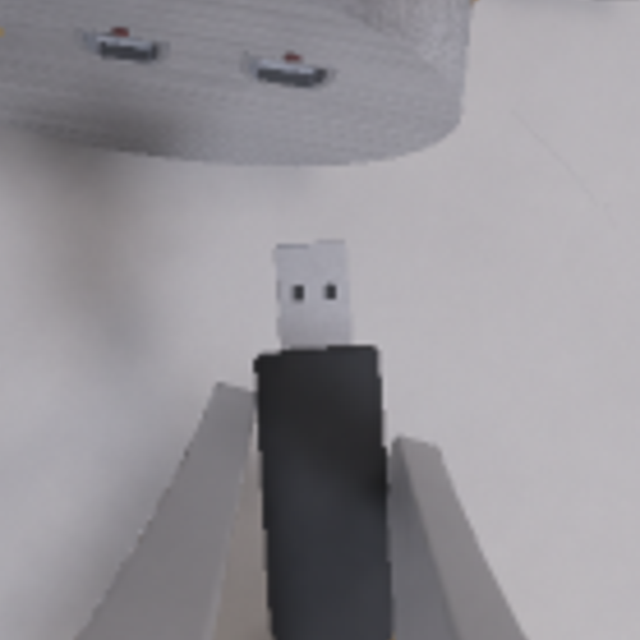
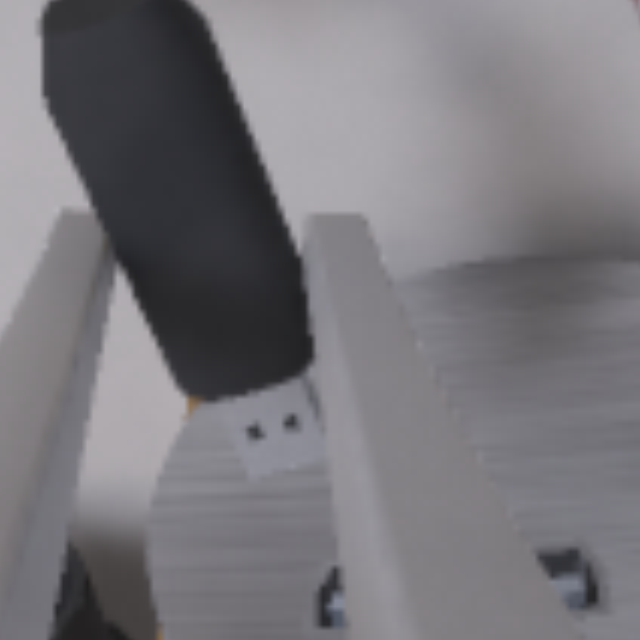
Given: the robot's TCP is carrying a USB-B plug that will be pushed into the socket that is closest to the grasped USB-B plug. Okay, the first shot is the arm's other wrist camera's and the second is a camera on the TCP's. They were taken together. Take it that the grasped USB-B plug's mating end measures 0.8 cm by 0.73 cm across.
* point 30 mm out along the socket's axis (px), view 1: (250, 329)
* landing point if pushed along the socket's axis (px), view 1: (329, 88)
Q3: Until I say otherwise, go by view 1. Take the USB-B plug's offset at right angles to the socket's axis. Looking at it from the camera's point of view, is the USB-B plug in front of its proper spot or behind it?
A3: behind
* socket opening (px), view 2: (361, 595)
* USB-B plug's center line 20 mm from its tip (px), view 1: (320, 421)
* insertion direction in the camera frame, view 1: [0.15, -0.97, 0.17]
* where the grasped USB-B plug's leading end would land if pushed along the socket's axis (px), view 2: (307, 578)
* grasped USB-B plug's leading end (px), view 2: (290, 443)
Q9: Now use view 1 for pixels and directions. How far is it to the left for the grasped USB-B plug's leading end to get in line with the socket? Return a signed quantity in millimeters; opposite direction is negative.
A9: +5
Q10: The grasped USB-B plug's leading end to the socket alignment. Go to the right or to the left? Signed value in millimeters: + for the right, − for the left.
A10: -5
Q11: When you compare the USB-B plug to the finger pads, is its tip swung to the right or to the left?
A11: left
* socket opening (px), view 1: (286, 74)
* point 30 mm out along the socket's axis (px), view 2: (339, 374)
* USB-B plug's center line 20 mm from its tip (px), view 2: (222, 285)
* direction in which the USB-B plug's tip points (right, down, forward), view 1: [-0.06, -0.98, 0.17]
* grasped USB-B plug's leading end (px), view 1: (308, 247)
